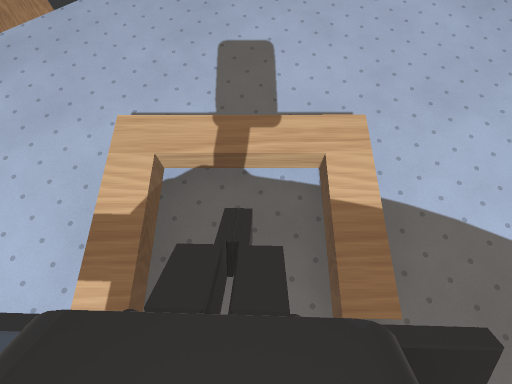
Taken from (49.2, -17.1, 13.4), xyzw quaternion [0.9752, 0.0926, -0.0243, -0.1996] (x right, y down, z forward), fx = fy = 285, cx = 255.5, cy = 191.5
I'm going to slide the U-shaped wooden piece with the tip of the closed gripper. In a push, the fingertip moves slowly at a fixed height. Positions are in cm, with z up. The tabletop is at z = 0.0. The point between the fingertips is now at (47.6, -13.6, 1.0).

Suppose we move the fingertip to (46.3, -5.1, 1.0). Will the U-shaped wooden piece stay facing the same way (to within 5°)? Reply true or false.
true

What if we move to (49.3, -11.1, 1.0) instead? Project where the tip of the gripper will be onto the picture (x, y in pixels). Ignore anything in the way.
(284, 180)

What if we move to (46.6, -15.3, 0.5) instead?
(208, 259)

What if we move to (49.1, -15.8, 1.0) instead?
(262, 280)
